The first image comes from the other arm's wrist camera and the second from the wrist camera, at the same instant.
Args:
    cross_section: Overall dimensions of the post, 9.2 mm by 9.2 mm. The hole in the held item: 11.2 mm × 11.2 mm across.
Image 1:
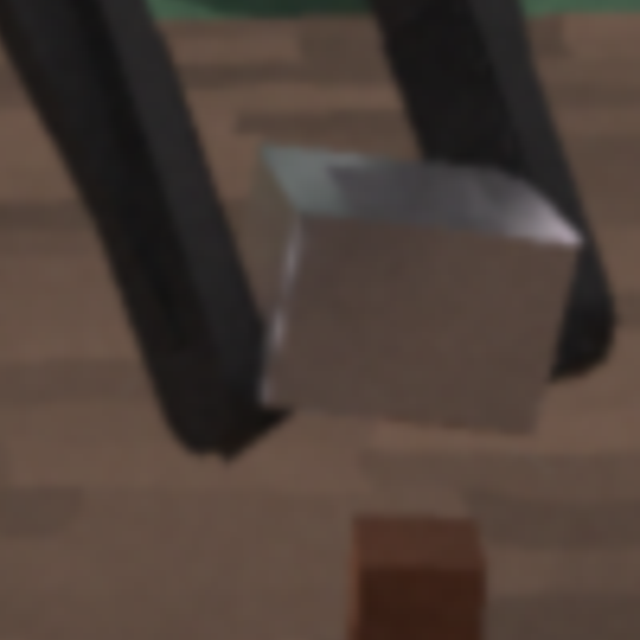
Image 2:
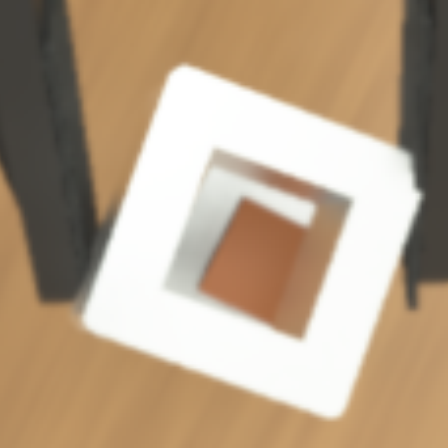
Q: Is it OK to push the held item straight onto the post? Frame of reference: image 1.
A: No. Swing the held item's rear end 8° to the left and 6° toward the viewer, pivoting on its leading end. Roll it 6° clockwise, as seen from its rear end. Shift the held item 0.004 m to the right. Then guide it straight on.

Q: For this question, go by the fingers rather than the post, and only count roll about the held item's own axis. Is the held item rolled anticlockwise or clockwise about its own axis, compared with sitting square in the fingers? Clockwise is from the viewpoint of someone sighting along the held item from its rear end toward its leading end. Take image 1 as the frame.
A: clockwise

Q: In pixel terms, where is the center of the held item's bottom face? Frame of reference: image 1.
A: [373, 380]

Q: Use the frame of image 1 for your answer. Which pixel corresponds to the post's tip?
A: [418, 541]

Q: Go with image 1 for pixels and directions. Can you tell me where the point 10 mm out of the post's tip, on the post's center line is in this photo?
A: [425, 420]

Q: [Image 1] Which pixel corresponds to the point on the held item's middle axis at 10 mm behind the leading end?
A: [400, 251]

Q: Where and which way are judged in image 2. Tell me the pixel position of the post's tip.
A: [268, 266]

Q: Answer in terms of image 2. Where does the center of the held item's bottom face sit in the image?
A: [226, 247]

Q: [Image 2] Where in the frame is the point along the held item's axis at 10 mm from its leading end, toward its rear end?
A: [247, 244]

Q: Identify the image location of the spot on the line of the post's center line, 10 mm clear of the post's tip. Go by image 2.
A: [270, 267]

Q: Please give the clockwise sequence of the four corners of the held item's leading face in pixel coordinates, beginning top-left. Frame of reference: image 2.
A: [151, 85], [383, 173], [299, 407], [65, 322]

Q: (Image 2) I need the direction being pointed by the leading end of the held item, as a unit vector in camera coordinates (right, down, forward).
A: [-0.13, 0.00, 0.99]

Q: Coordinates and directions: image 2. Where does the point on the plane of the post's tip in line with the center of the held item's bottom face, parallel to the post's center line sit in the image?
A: [228, 247]

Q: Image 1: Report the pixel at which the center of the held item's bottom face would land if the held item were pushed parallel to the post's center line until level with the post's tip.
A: [365, 541]

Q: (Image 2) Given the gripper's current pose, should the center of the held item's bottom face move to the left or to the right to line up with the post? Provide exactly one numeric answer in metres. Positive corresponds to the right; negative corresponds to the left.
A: 0.004

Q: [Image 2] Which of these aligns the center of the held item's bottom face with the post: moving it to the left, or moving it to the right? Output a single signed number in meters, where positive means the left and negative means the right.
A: -0.004
